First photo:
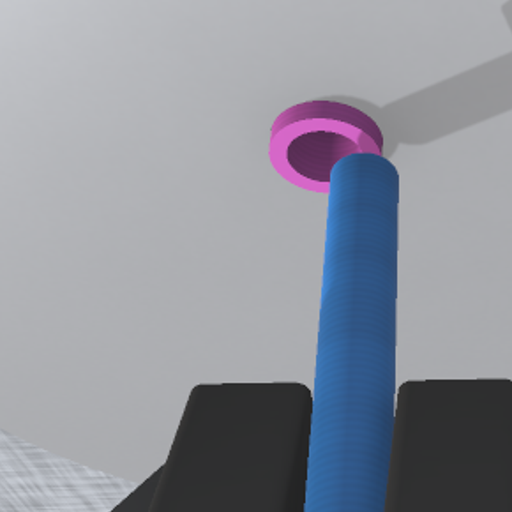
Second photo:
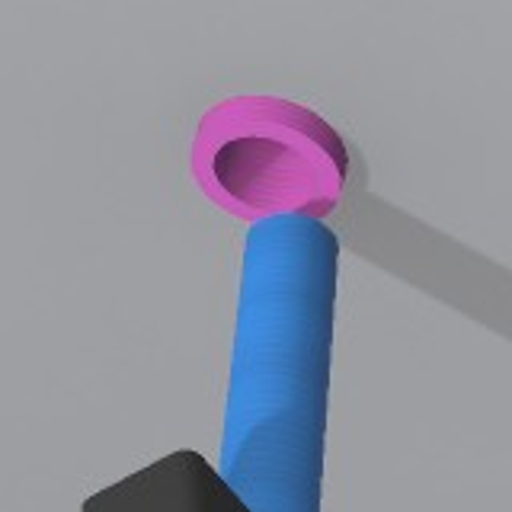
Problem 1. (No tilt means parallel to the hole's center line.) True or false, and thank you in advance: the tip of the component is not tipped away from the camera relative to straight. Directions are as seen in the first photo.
False
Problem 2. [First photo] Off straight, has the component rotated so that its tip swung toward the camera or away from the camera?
Away from the camera
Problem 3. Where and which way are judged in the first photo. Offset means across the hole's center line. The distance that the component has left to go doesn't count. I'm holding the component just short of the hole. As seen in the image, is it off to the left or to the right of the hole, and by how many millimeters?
To the right, 3.5 mm
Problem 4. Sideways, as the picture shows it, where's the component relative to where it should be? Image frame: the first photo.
Too far right
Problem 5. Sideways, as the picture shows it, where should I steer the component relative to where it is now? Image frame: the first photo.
Further left
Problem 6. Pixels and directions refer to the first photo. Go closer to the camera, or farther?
Farther.
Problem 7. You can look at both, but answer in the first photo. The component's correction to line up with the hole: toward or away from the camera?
Away
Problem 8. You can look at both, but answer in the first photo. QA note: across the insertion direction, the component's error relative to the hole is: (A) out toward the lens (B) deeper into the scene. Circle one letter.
A
